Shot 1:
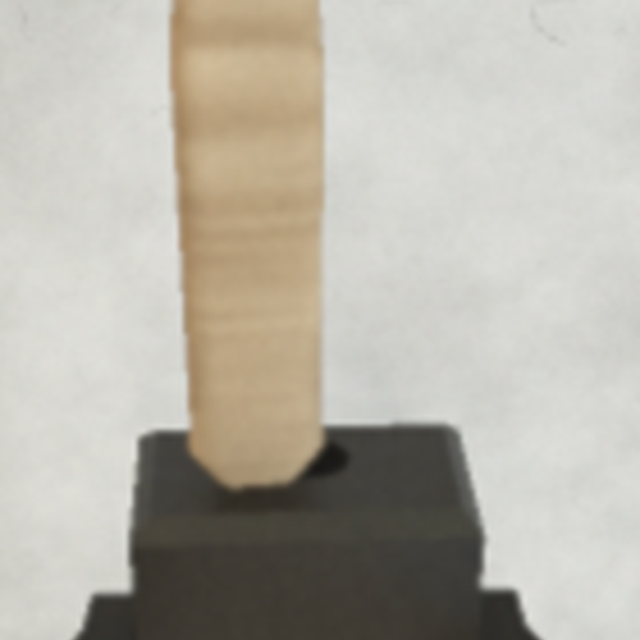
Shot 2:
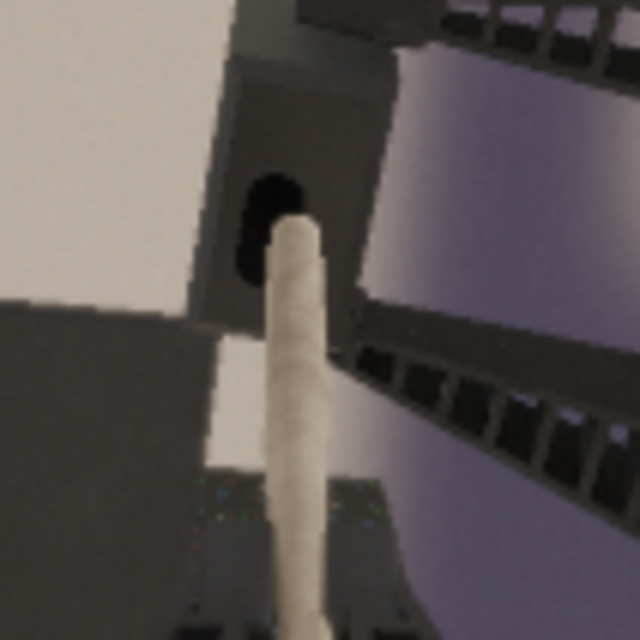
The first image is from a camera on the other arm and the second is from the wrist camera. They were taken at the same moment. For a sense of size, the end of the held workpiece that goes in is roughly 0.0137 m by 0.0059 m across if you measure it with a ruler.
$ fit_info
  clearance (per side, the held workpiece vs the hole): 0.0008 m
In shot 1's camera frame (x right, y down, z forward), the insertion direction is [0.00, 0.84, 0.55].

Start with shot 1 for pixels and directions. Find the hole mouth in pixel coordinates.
[279, 459]
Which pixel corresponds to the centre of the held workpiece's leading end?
[257, 474]
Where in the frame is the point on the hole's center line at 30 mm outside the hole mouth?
[276, 198]
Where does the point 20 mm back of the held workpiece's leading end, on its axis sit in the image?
[253, 307]
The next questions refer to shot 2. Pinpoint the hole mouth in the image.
[270, 231]
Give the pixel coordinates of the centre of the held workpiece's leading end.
[292, 254]
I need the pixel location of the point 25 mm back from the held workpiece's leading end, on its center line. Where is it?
[294, 340]
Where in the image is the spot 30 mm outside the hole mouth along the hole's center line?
[263, 332]
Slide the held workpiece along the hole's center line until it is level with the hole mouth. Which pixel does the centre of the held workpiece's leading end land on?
[292, 254]
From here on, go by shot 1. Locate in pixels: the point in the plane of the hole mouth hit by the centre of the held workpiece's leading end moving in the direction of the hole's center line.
[257, 476]
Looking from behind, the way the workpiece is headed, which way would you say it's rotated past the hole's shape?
Counterclockwise.
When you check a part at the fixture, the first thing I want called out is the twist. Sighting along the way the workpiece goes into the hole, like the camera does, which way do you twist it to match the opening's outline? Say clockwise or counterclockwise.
clockwise
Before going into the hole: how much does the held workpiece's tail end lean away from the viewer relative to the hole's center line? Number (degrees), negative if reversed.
-1
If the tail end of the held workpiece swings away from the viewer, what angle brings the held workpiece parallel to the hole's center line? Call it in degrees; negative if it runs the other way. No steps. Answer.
1
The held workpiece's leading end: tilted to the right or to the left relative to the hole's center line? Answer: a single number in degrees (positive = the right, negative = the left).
0
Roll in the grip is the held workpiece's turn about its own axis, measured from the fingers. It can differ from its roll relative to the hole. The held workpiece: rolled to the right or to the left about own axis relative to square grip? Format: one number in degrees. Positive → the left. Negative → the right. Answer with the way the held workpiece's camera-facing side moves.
4
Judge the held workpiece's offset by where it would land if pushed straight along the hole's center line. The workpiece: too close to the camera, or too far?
Too close
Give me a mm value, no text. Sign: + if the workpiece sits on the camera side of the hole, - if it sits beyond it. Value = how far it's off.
3
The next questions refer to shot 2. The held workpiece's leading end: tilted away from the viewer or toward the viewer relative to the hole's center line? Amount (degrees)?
0°
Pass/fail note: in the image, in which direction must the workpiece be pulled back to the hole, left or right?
Left
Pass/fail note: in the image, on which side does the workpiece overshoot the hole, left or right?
Right
